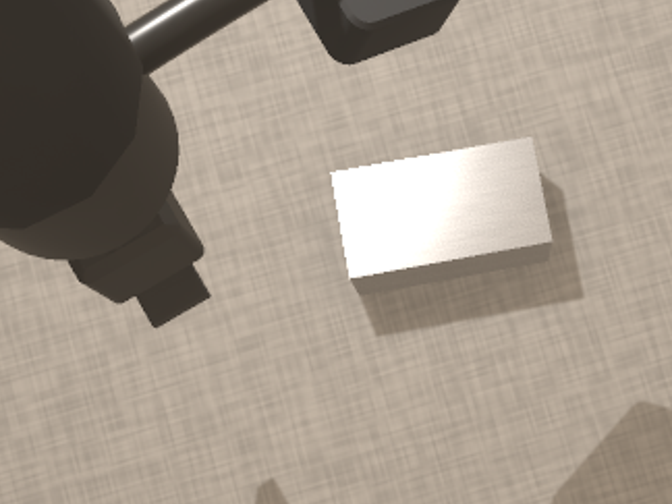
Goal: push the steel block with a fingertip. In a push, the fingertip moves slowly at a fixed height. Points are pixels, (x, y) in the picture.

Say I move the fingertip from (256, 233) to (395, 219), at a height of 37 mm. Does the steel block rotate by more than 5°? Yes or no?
No
